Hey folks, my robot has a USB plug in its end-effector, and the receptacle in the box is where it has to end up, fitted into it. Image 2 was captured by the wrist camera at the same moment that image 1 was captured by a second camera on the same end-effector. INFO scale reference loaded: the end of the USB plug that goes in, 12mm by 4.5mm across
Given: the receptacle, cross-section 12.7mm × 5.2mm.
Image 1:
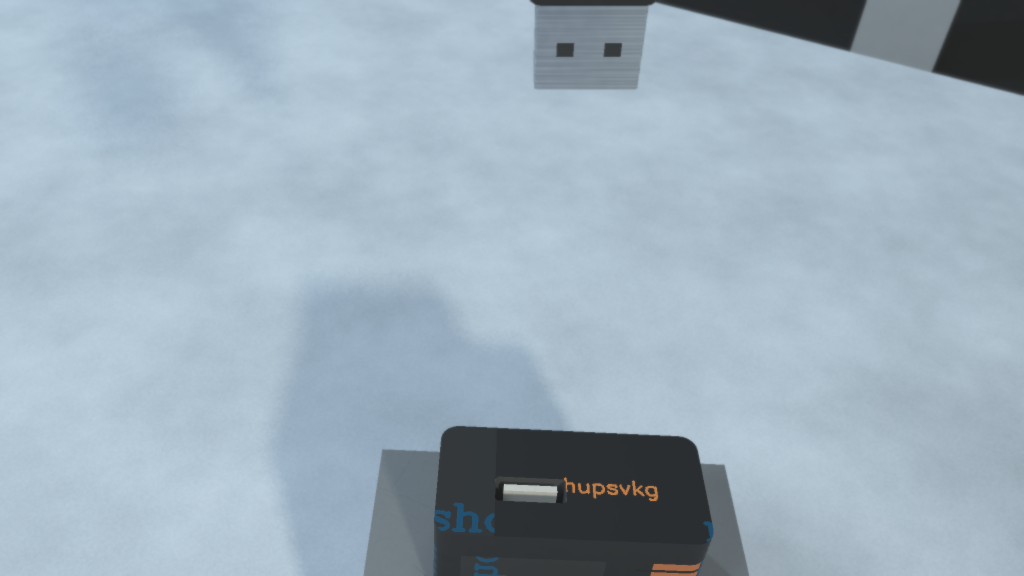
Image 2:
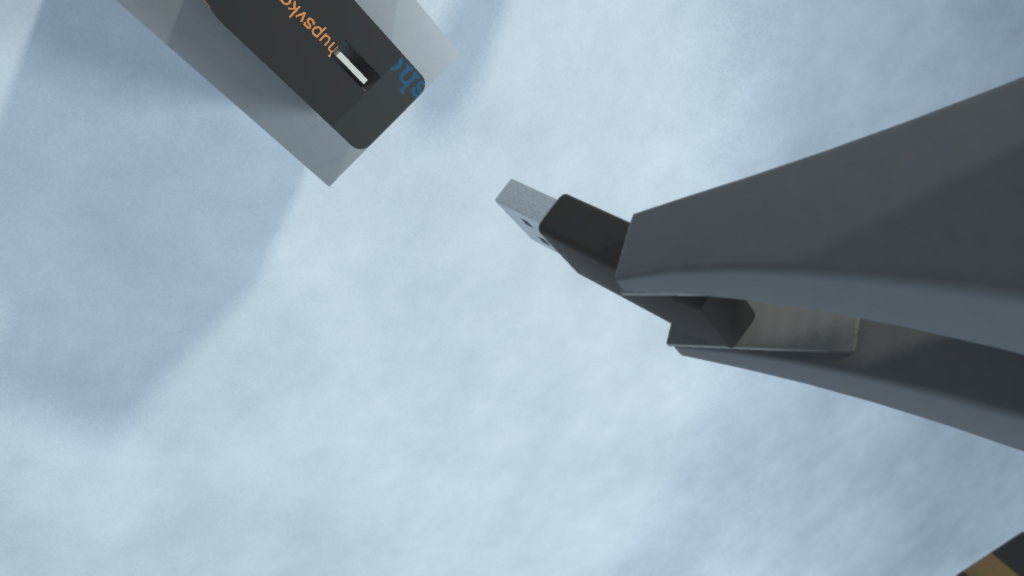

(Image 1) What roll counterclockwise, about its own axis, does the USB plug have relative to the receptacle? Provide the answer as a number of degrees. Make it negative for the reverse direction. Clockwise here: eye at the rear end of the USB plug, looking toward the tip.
1
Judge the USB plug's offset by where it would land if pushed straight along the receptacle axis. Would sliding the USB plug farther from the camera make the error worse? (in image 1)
No
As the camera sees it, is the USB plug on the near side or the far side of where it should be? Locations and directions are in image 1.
the near side
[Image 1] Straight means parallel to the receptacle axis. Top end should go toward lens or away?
away
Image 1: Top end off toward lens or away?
toward
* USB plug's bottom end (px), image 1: [584, 78]
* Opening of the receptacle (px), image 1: [530, 489]
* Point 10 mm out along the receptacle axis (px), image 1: [535, 454]
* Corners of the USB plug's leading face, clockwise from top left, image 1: [533, 66], [633, 66], [637, 90], [533, 90]
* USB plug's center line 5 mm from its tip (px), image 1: [587, 42]
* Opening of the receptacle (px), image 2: [356, 66]
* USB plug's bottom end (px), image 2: [521, 209]
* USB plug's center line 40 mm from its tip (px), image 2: [713, 304]
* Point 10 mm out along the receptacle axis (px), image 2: [370, 79]
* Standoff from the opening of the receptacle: 81 mm
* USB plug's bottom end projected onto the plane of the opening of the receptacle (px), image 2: [359, 62]
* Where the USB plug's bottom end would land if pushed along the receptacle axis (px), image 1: [531, 495]
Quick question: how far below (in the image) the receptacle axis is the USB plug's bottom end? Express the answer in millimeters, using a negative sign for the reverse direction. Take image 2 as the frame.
-1
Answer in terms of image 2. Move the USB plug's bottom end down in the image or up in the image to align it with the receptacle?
Down
